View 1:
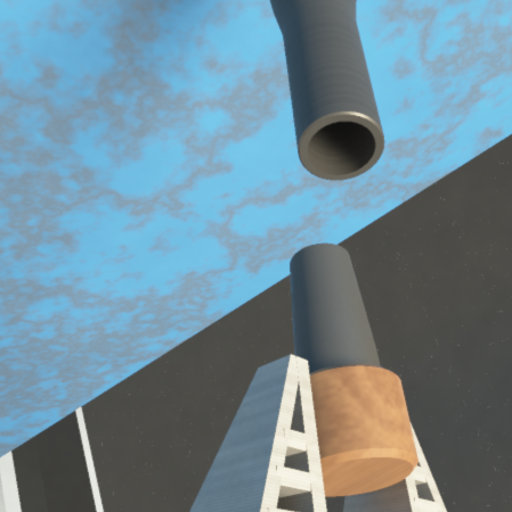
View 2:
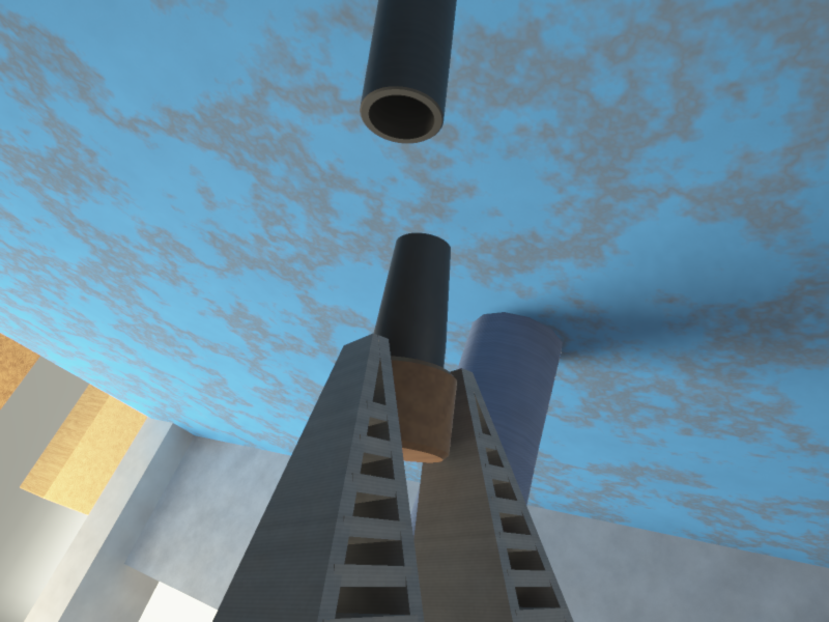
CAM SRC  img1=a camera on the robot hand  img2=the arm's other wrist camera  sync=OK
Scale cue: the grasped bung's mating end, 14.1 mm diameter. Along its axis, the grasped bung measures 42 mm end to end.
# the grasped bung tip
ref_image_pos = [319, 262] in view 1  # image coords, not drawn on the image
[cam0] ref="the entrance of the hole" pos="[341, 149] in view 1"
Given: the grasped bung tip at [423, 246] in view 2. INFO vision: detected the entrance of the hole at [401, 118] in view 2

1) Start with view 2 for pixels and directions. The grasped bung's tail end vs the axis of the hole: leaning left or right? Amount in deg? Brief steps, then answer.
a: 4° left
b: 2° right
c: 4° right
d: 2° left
Leading end at [423, 246]
30 mm back along its center line: [402, 389]
If it were straight, that would be at [407, 390]
The difference has a component of 4.8 px left
At about 5.36 px/mm, that's 4.8 / 5.36 = 0.9 mm
Its tail end leans asin(0.9 / 30) = 2° that way, so its leading end points right
Answer: d
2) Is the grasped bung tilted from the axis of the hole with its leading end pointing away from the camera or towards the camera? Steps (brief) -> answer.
Leading end at [423, 246]
30 mm back along its center line: [402, 389]
If it were straight, that would be at [407, 390]
The difference has a component of 0.9 px towards the camera
At about 1.13 px/mm, that's 0.9 / 1.13 = 0.8 mm
Its tail end leans asin(0.8 / 30) = 2° that way, so its leading end points away from the camera
Answer: away
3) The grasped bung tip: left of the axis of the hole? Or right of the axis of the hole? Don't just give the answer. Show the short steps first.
Leading end at [423, 246], hole at [401, 118]
Gap along the axis ≈ 30.9 mm
Pushed straight in, it lands at [437, 123]
Its miss has a component of 36.0 px right
Scale that way ≈ 4.48 px/mm
Offset = 36.0 / 4.48 = 8.0 mm
Answer: right
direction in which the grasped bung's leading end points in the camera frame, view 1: [-0.15, -0.85, 0.51]
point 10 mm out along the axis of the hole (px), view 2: [396, 155]
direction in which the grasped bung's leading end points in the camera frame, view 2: [0.14, -0.92, 0.36]
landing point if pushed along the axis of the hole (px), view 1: [304, 150]
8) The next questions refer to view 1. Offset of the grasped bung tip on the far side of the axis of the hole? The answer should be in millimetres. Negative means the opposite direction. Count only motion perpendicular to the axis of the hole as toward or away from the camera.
-1.4
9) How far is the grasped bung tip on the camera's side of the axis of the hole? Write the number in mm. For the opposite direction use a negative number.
+1.4
